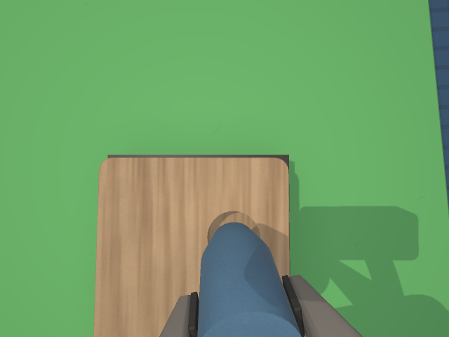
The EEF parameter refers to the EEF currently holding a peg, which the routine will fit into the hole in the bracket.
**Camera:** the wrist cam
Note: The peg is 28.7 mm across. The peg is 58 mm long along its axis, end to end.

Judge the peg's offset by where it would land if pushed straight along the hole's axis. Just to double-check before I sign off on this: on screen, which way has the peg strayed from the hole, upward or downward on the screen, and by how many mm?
Upward, 5.5 mm

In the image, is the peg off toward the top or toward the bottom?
Top

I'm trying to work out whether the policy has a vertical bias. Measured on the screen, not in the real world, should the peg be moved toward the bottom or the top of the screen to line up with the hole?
Bottom

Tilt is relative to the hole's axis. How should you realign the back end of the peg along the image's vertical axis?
Tilt it up

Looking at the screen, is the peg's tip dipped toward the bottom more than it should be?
No

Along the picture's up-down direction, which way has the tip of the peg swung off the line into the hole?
Upward

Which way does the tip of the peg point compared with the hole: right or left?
Left

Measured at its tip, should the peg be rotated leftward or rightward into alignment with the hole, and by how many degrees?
Rightward, 5°

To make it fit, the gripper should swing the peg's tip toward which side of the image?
Right
